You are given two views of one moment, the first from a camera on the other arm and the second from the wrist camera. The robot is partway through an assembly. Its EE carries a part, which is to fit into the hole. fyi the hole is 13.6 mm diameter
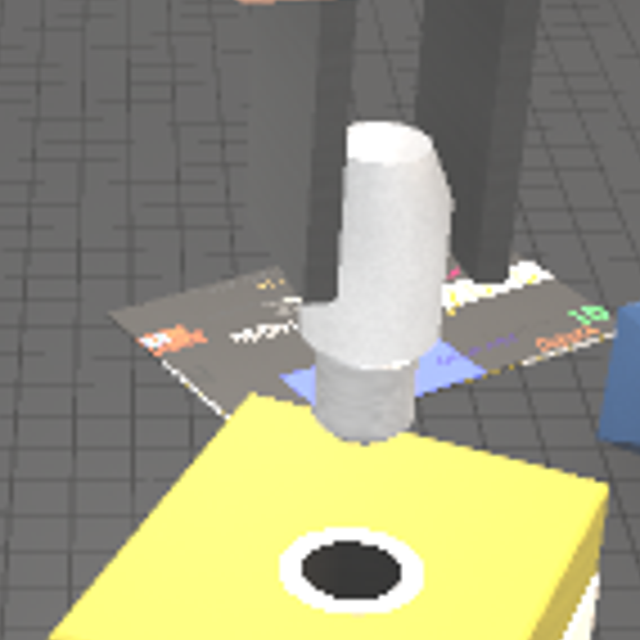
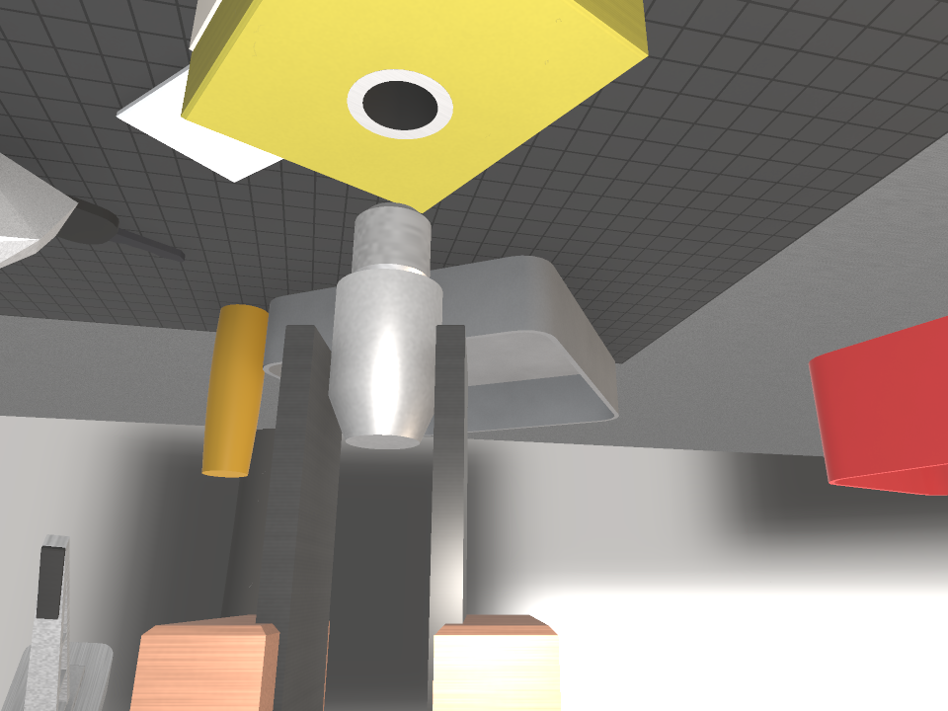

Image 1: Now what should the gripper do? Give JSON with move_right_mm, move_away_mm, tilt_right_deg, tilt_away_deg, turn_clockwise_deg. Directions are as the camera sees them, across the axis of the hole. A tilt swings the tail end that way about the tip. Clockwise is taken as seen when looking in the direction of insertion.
{"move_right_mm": 0.2, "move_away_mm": 0.2, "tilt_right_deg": 0, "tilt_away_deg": 0, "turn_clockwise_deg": 0}
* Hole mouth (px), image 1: (351, 570)
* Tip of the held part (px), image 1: (361, 425)
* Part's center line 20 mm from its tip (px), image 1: (372, 285)
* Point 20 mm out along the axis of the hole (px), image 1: (362, 442)
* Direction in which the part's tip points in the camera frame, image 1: [-0.04, 0.83, 0.56]
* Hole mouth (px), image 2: (400, 106)
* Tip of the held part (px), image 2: (393, 216)
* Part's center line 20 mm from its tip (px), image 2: (388, 326)
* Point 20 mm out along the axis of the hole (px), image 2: (395, 203)
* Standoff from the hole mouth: 22.5 mm
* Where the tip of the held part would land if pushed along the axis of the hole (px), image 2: (399, 107)
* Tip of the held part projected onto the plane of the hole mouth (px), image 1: (350, 571)
